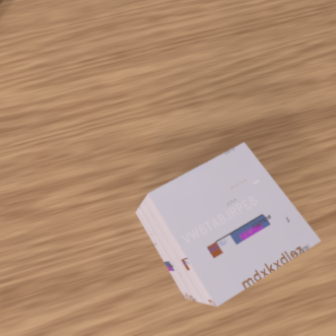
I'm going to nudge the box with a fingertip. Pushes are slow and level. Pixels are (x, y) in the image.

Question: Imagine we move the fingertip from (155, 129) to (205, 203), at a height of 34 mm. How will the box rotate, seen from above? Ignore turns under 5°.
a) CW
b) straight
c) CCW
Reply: b
